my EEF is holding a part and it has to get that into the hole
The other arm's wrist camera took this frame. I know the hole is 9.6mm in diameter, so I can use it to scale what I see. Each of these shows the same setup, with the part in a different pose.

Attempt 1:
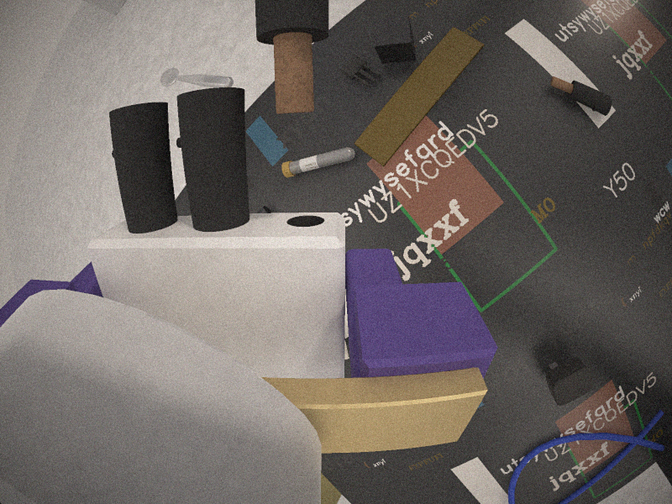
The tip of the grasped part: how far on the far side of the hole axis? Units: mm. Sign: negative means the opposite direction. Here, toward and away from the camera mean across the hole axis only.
-5.0
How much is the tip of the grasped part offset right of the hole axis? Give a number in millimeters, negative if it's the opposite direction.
-1.6
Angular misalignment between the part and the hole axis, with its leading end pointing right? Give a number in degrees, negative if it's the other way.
1.1
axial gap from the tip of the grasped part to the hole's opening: 27.2 mm

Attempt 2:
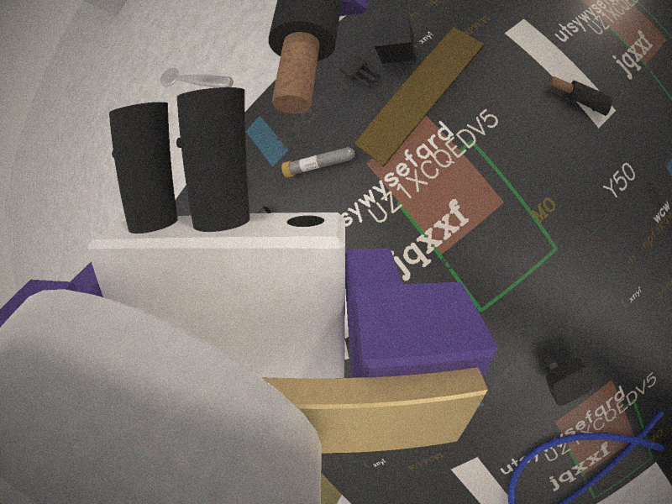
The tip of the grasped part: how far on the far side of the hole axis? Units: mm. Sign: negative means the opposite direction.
-8.4
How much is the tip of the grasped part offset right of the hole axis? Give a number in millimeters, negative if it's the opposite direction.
-2.4
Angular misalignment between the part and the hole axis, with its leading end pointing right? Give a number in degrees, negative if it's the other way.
-7.9
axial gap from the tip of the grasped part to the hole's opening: 28.8 mm

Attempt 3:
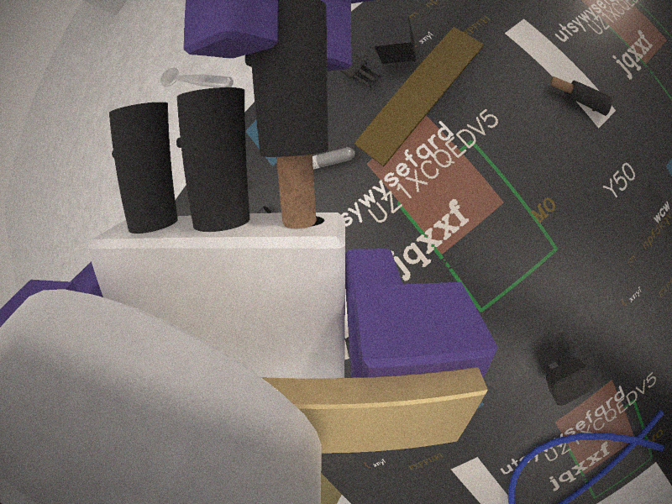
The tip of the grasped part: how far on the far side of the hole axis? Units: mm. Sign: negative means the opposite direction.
-2.5
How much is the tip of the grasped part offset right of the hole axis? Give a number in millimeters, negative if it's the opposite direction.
-1.6
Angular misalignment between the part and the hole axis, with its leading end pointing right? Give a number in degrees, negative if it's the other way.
1.7
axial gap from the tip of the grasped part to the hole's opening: 0.4 mm

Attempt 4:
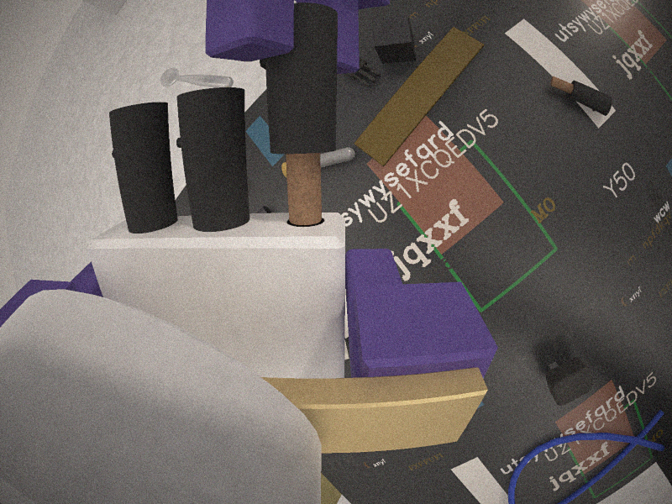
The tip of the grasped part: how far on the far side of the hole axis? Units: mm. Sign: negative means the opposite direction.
0.0
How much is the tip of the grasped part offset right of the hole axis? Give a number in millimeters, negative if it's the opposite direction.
0.0
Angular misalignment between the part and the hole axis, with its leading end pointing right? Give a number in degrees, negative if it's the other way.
0.0
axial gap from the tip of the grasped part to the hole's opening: 0.1 mm

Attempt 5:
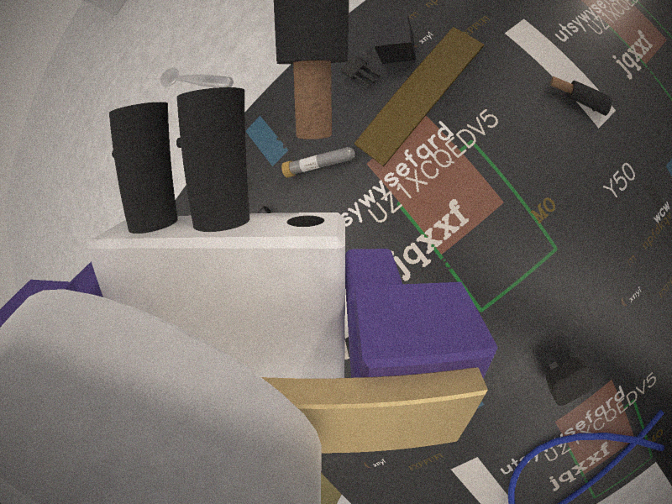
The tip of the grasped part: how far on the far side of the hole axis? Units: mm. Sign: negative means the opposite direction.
-1.4
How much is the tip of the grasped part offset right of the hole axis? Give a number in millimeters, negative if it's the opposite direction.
2.7
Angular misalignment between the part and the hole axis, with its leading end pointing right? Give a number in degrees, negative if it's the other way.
0.7
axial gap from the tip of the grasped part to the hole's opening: 21.6 mm

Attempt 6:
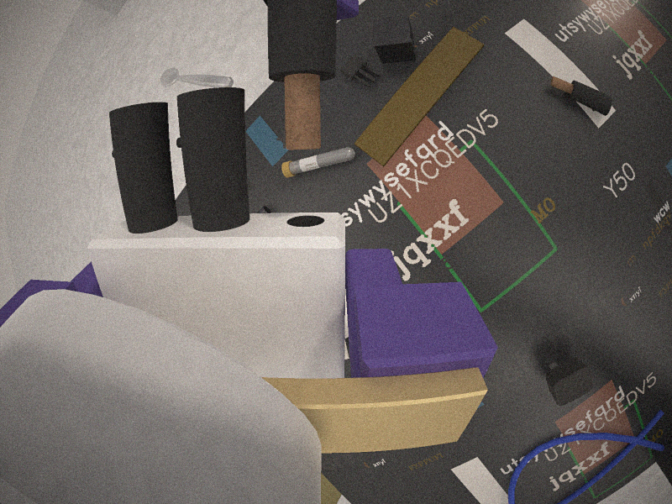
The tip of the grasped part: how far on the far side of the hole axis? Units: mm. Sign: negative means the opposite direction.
-0.4
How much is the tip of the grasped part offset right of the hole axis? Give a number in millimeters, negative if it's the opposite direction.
0.1
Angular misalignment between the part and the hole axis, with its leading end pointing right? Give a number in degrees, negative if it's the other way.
-0.2
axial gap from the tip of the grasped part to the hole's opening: 18.5 mm

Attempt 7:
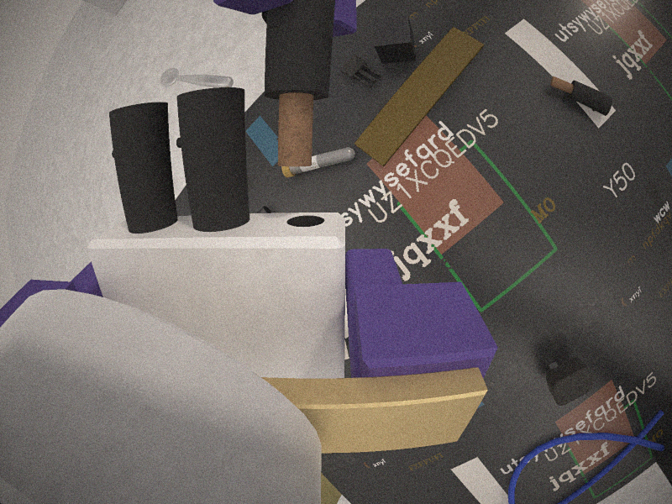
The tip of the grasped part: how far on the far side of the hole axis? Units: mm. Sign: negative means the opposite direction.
1.5
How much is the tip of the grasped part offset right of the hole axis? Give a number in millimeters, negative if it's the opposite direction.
-2.2
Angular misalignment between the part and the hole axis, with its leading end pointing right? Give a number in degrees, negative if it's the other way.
-3.0
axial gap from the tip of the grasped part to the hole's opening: 14.2 mm

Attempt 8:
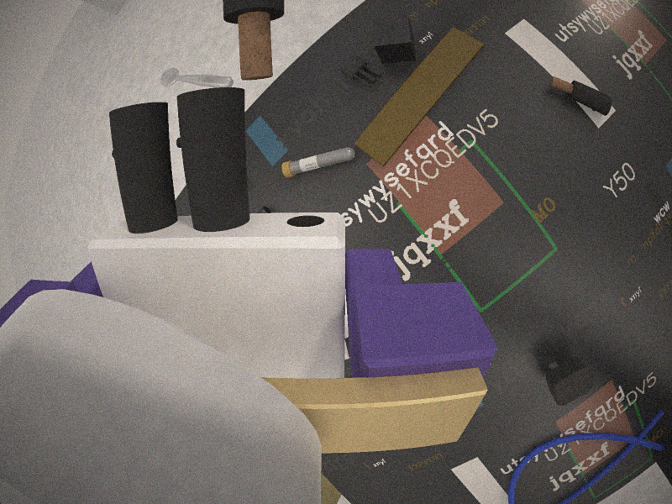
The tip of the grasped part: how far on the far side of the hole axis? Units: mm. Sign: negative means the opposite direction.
8.6
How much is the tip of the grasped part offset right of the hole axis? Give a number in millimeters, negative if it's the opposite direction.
-11.1
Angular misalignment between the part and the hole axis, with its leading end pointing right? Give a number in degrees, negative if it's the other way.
2.3
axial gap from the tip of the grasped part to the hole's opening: 37.9 mm
